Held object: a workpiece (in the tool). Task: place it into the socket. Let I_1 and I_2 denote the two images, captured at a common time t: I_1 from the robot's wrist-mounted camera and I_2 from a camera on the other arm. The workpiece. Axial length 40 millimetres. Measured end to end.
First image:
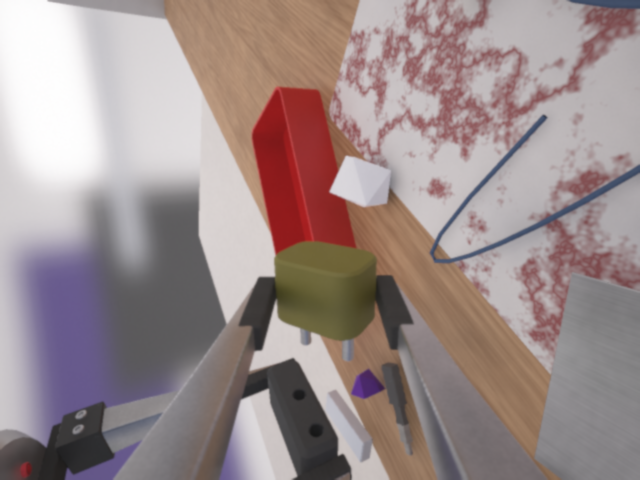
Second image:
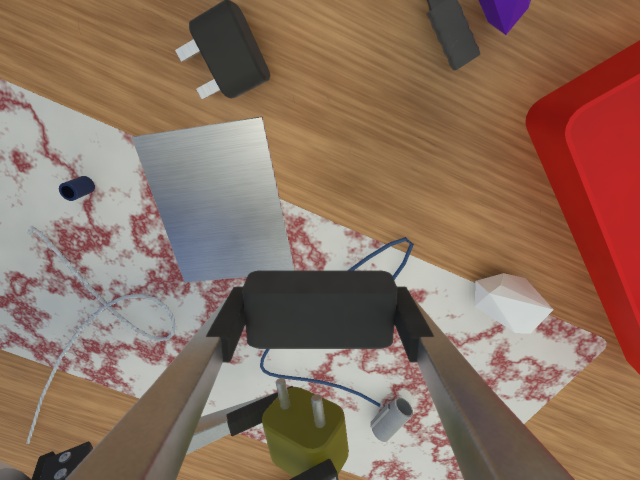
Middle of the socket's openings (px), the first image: [307, 411]
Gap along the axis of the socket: 32.1 mm
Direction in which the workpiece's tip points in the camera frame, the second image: [-0.11, -0.91, -0.39]

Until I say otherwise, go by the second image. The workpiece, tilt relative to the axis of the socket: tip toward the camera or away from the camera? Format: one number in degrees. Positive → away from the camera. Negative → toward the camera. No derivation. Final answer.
-2

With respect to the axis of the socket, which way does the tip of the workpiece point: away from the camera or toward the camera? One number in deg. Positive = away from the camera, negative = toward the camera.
-2
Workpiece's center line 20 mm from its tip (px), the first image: [325, 304]

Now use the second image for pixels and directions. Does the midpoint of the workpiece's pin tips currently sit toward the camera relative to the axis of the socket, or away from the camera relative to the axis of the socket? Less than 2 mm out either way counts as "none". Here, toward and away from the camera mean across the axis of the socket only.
Away

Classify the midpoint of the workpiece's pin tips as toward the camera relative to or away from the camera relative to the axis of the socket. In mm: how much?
Away, 8.2 mm
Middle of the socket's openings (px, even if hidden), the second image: [299, 336]

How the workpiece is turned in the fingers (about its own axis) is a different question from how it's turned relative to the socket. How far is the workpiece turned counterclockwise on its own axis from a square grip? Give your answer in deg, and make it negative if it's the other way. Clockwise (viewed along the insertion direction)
-31
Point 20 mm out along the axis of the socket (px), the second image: [300, 379]

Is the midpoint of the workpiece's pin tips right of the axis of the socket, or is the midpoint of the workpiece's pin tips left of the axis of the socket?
Left

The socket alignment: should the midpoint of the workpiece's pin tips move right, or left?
Right

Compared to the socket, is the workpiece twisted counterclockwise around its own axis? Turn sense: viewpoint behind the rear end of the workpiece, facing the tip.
Yes
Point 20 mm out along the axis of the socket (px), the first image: [306, 376]
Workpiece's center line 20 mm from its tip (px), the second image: [303, 422]
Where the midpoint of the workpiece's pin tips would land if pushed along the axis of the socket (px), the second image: [295, 323]

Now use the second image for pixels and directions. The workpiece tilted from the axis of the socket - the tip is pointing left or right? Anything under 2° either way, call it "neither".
Left
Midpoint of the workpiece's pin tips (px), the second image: [297, 388]
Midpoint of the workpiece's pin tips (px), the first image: [326, 350]
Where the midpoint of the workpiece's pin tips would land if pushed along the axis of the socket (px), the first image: [326, 407]
